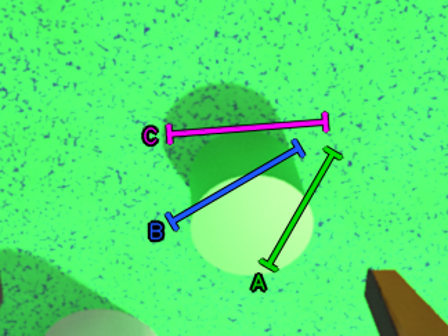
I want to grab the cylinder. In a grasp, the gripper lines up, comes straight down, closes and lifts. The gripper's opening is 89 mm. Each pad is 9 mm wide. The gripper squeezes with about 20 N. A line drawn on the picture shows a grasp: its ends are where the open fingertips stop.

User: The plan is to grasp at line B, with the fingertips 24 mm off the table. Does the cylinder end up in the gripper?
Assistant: Yes.
